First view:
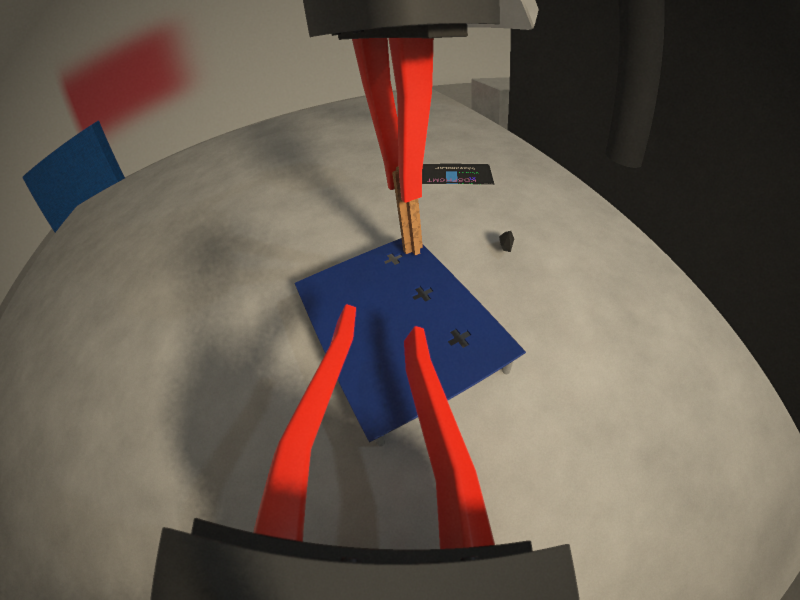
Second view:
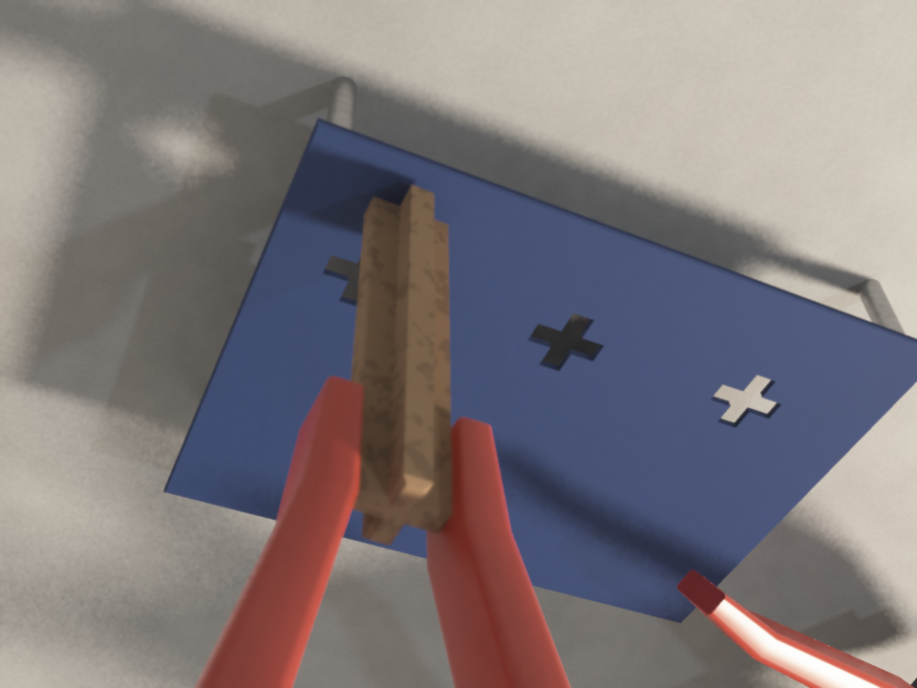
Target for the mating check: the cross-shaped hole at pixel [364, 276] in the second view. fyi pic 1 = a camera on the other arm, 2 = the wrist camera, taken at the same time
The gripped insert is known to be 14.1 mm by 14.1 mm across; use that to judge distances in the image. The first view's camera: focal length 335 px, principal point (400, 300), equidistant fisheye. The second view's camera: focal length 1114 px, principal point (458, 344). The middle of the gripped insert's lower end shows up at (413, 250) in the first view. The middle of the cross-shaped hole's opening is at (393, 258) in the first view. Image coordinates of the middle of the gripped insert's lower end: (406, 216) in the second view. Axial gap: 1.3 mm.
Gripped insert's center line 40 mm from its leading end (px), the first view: (407, 204)
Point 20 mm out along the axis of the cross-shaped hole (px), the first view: (390, 236)
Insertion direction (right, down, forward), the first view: [0.09, 0.67, 0.74]
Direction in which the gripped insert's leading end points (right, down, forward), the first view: [0.11, 0.67, 0.74]
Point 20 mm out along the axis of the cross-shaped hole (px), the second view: (360, 348)
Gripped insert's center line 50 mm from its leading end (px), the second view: (399, 424)
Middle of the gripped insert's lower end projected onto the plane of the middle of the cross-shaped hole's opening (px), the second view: (406, 212)
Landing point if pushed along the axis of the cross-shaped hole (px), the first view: (413, 251)
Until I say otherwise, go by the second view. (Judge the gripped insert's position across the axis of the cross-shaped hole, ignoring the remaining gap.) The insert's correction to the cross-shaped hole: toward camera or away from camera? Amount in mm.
Away from camera, 14.6 mm.
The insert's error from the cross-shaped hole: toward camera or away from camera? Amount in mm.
Toward camera, 14.6 mm.
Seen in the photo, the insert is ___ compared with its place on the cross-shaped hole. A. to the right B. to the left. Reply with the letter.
A
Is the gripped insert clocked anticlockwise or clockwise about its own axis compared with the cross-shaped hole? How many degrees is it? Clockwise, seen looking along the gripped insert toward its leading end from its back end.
Clockwise, 1.1°
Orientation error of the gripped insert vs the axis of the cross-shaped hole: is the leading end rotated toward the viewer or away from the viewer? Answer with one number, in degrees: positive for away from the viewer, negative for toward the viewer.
-0.7
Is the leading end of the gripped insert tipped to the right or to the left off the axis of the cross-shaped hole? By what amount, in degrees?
Right, 0.9°
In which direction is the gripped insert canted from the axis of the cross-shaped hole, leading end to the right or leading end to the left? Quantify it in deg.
Right, 0.9°
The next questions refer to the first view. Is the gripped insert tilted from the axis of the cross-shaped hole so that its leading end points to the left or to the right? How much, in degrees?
Right, 1.1°
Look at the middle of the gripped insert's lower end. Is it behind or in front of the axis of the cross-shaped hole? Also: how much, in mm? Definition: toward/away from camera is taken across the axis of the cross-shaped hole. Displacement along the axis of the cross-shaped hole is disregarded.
Behind, 5.2 mm
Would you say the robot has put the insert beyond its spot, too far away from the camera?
Yes
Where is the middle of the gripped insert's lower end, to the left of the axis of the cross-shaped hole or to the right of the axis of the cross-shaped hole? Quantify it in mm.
Right, 15.4 mm
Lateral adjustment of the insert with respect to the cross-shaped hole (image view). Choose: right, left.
Left
